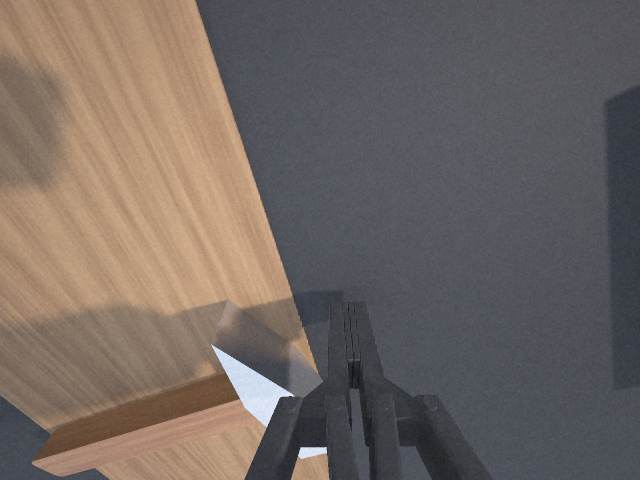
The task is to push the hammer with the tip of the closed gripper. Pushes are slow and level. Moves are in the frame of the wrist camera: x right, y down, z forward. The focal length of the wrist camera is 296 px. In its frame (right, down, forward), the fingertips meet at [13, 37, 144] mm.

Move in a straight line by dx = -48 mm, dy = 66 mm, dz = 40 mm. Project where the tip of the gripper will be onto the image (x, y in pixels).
[264, 405]

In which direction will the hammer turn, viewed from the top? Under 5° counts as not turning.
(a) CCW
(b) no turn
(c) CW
b

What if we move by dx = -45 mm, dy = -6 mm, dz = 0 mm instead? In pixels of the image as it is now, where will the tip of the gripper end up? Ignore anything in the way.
[255, 304]
